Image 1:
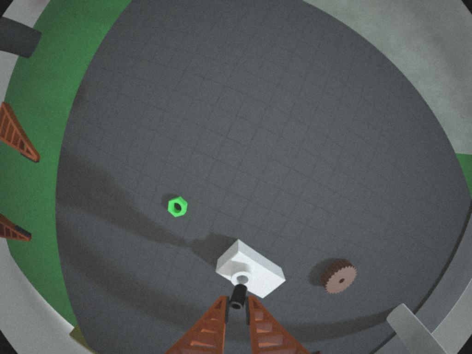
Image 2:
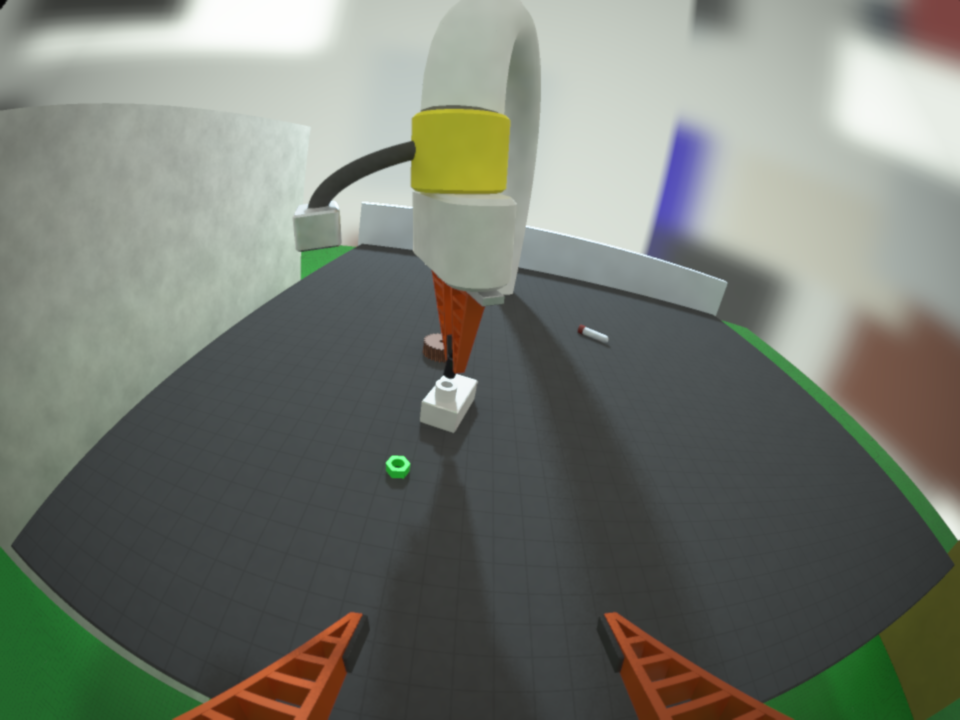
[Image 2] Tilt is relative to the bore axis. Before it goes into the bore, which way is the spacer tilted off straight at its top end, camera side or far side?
Camera side

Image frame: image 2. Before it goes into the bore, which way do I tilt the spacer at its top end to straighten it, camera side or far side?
Far side

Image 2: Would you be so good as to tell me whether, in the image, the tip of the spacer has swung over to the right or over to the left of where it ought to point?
It has swung 5.9° over to the left.
